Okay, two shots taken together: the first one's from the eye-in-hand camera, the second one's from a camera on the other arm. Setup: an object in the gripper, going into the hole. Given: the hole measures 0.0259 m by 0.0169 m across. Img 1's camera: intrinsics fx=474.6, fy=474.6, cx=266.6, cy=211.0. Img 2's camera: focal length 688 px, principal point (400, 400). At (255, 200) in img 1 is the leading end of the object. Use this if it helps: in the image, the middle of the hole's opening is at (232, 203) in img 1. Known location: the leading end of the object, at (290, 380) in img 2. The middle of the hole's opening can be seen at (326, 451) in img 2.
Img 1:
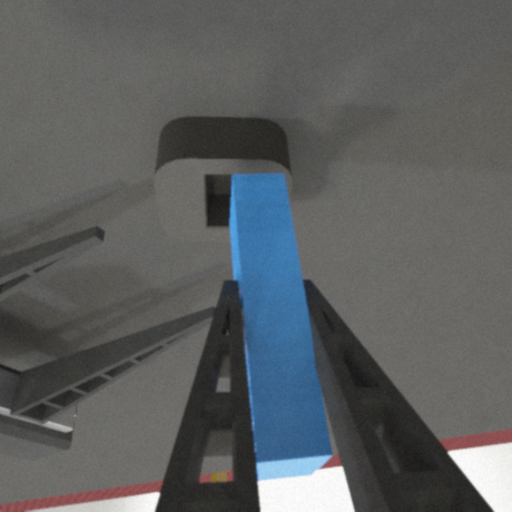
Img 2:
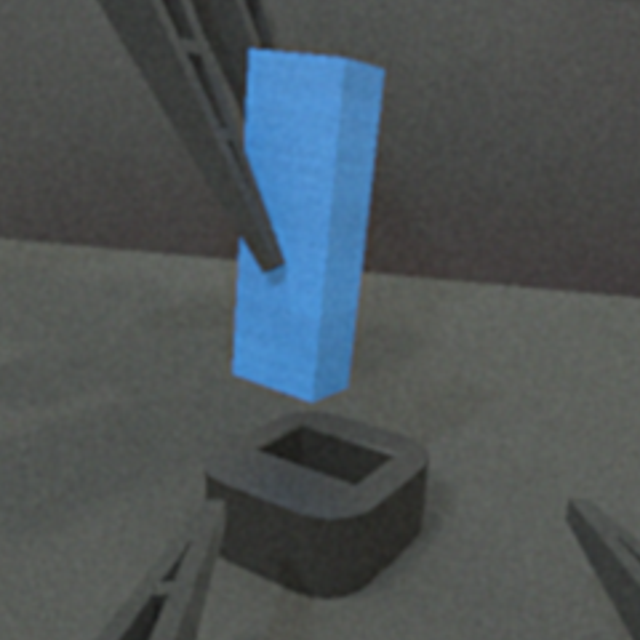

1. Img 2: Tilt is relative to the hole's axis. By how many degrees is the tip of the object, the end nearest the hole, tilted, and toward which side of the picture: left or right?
3° to the left
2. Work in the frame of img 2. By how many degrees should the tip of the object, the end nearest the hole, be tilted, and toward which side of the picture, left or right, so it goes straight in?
3° to the right
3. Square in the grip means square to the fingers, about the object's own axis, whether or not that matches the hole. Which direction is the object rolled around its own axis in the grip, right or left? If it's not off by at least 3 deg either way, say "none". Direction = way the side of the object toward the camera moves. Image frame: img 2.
none
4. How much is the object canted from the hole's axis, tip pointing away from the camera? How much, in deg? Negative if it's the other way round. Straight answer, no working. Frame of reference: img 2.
-1
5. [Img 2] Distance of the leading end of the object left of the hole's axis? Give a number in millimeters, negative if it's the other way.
8.6
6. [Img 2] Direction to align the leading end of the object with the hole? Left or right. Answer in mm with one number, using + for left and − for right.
-8.6
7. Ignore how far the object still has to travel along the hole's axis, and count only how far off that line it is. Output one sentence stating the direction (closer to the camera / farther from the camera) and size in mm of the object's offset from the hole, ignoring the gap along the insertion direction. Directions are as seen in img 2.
The object is 13.4 mm farther from the camera.
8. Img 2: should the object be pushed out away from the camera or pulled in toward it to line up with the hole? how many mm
pulled in toward the camera, 13.4 mm
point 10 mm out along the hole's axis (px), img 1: (233, 228)
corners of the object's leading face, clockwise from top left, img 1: (232, 174), (284, 173), (275, 223), (229, 224)
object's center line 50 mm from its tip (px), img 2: (309, 155)
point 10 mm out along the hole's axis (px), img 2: (328, 410)
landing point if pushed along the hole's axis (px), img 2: (289, 425)
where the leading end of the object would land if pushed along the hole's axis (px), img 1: (253, 171)
